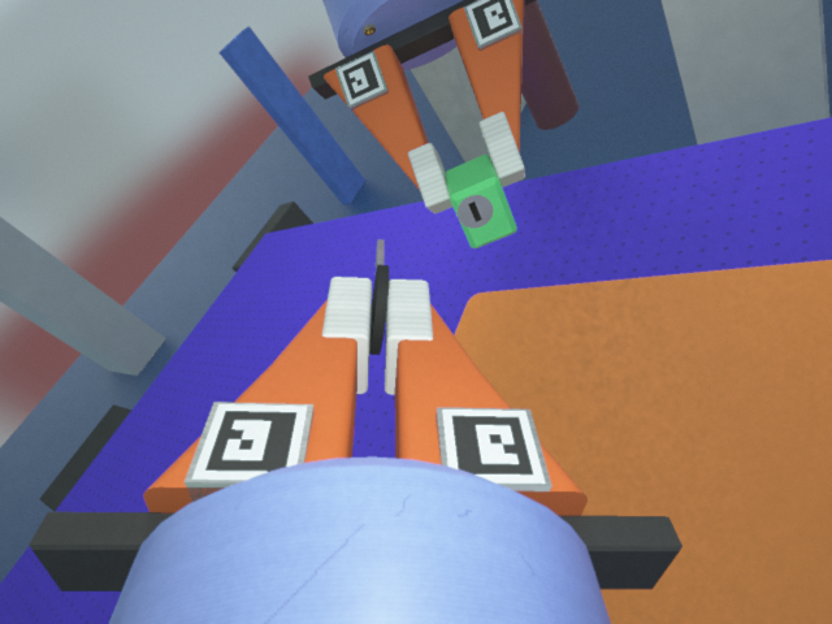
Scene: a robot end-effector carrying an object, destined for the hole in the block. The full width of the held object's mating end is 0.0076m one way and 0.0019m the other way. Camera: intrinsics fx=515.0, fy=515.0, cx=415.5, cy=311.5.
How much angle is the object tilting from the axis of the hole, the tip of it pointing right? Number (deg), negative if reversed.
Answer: -1
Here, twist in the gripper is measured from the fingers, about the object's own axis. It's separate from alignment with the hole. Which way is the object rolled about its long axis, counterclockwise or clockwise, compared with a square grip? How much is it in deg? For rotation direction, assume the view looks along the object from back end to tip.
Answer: Clockwise, 5°
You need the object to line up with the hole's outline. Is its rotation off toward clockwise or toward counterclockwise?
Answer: It's off toward clockwise.
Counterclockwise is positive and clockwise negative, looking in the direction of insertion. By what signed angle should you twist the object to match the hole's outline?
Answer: +34°
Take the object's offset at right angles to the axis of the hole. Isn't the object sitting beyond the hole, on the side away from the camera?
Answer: No
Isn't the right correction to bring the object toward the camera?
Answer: No
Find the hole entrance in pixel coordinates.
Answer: [475, 211]
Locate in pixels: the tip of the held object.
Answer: [379, 245]
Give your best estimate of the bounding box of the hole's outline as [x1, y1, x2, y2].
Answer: [468, 201, 482, 222]
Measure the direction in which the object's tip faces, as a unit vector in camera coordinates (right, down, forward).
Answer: [-0.05, -0.58, 0.81]
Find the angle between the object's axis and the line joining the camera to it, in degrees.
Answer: 28°
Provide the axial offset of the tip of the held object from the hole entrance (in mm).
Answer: 28.6 mm
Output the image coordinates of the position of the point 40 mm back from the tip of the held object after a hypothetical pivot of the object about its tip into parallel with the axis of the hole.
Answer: [377, 320]
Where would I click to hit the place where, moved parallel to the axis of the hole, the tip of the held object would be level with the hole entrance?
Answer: [381, 207]
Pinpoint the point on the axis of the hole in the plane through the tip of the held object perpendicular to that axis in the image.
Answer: [486, 250]
